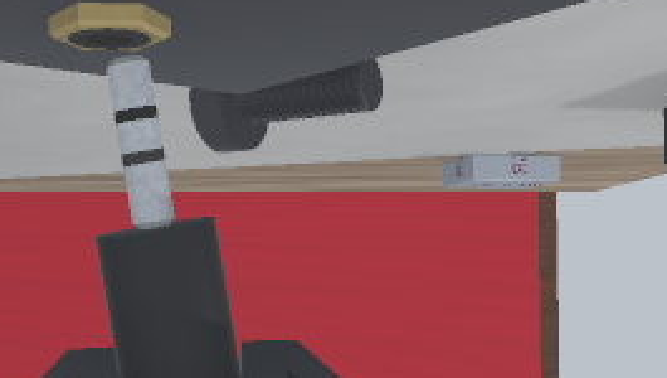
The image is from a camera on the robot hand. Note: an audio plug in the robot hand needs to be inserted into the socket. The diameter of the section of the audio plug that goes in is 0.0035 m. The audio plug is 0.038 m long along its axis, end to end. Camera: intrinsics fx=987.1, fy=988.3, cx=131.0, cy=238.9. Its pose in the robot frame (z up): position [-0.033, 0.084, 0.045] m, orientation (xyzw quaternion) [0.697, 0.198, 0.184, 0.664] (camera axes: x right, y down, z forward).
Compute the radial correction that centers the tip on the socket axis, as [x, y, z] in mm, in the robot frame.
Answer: [-1.9, 0.5, 0.0]
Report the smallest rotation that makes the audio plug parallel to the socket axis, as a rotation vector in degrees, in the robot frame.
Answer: [0, -12, 0]
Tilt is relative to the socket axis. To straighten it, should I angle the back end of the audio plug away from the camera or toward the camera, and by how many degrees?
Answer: Toward the camera, 6 degrees
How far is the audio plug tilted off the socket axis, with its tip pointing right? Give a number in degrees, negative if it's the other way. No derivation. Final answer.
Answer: -10
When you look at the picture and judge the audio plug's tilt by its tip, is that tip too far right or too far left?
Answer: The tip is too far left.
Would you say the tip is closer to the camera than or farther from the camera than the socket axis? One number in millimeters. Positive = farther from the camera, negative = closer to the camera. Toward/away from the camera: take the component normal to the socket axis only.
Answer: 1
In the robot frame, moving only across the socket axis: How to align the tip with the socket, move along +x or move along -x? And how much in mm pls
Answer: 2 mm -x
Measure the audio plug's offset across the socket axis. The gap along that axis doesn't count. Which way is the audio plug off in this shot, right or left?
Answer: It's off to the right.
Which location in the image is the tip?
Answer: [126, 58]
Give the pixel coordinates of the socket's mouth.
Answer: [109, 39]
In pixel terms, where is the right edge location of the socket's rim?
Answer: [133, 39]
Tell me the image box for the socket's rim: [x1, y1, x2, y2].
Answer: [85, 33, 133, 45]
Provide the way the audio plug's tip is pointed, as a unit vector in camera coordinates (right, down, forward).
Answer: [-0.17, -0.98, -0.06]
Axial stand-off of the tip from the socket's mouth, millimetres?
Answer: 1 mm
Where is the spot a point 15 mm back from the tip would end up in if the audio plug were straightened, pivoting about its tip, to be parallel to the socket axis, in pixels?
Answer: [125, 241]
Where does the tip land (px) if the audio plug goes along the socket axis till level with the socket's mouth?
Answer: [126, 43]
